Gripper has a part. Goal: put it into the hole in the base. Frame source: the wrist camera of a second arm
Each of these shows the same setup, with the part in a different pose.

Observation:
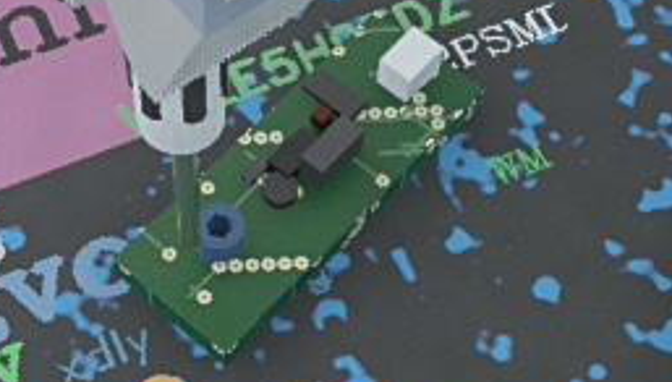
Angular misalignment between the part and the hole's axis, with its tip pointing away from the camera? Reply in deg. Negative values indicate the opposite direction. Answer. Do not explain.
0
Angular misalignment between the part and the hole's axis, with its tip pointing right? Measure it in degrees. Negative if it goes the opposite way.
0
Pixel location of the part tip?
[190, 241]
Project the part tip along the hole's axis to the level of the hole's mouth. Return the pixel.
[190, 249]
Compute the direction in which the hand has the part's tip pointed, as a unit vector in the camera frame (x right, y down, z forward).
[-0.02, 0.47, 0.88]

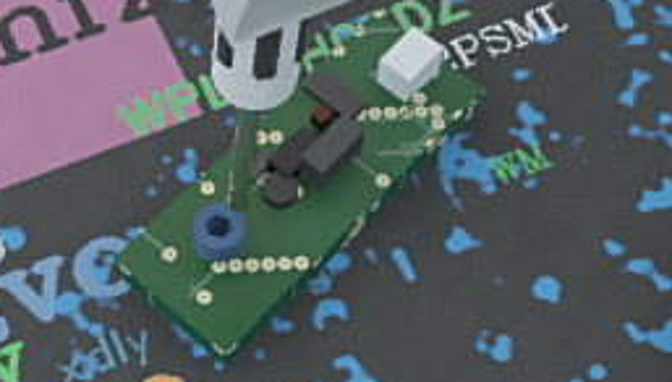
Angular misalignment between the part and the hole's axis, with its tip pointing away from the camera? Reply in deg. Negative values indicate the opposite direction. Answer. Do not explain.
-1
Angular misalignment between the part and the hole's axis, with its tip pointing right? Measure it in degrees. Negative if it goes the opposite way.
-4
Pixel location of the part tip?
[238, 204]
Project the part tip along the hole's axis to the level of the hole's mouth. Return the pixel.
[238, 206]
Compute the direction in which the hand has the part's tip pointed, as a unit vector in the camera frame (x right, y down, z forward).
[-0.08, 0.48, 0.87]

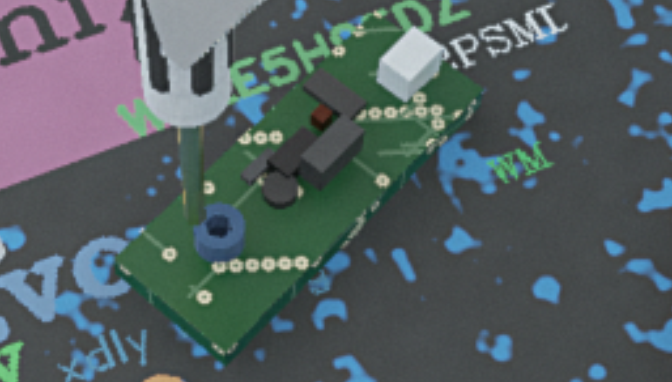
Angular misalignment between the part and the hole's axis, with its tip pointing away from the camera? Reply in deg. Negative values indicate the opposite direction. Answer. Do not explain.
0
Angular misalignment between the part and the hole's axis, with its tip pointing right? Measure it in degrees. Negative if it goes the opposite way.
0
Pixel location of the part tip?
[195, 217]
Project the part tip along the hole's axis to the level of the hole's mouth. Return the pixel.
[196, 226]
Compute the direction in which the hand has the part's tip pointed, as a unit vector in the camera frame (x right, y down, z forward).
[-0.02, 0.47, 0.88]

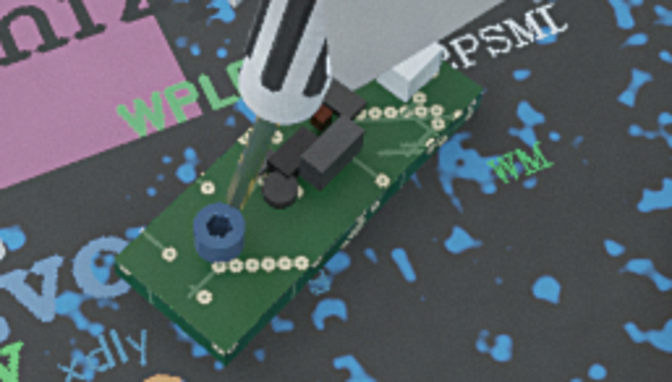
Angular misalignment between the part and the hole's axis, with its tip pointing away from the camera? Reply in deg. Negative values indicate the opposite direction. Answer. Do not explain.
3
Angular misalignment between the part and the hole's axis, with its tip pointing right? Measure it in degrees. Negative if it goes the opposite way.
-10
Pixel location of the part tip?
[235, 200]
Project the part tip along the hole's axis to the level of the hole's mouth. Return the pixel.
[236, 206]
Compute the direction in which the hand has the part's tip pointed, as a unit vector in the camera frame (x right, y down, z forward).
[-0.19, 0.42, 0.89]

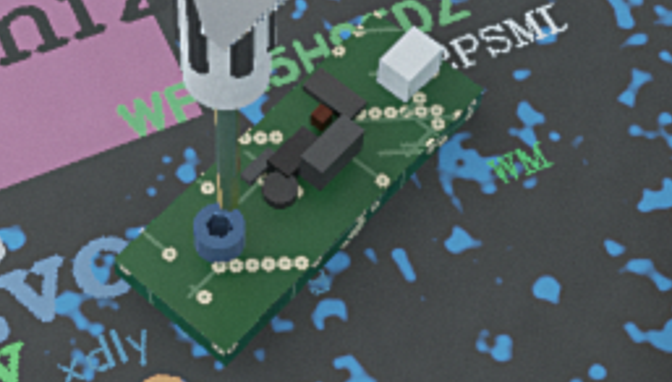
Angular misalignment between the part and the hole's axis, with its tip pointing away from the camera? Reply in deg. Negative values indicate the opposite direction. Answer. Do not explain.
0
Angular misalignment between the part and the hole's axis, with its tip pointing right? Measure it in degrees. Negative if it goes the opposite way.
0
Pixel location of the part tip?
[228, 203]
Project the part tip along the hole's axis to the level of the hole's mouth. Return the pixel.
[229, 217]
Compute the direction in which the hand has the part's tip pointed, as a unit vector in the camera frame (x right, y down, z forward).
[-0.02, 0.47, 0.88]

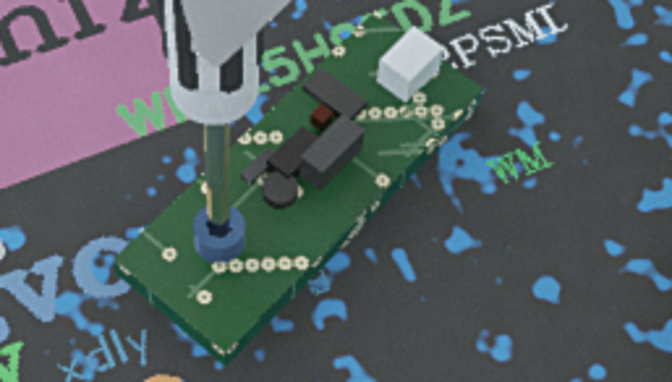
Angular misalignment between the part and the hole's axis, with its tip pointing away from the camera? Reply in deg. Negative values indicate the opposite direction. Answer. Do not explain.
0
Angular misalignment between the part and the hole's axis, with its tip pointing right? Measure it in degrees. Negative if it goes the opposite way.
0
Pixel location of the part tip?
[218, 215]
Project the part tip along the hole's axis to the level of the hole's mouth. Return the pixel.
[219, 225]
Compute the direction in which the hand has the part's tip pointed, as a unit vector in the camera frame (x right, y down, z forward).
[-0.02, 0.47, 0.88]

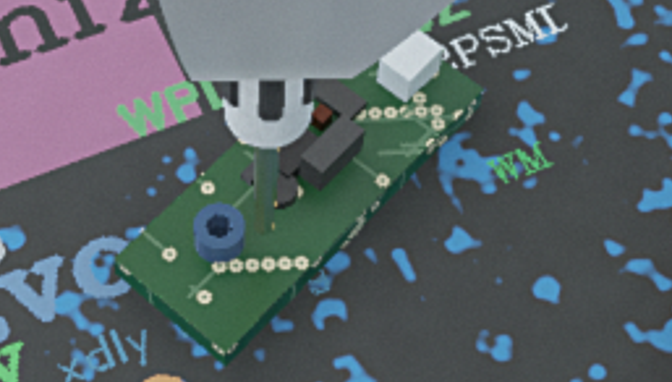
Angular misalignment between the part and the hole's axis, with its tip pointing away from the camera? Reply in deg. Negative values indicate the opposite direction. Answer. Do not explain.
2
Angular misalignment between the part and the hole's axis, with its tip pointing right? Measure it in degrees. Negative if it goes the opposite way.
0
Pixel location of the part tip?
[264, 226]
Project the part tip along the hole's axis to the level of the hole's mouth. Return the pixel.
[264, 234]
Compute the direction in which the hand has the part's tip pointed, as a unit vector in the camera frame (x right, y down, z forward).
[-0.02, 0.44, 0.90]

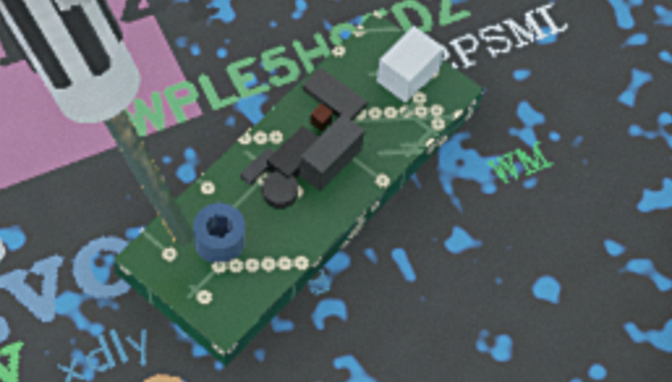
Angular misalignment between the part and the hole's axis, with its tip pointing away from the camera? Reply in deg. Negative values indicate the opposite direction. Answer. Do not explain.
-9
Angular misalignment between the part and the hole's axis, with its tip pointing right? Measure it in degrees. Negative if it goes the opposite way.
16
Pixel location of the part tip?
[184, 238]
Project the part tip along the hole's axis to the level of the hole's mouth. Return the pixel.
[184, 246]
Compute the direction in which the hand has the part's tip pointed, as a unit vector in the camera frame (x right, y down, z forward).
[0.27, 0.57, 0.78]
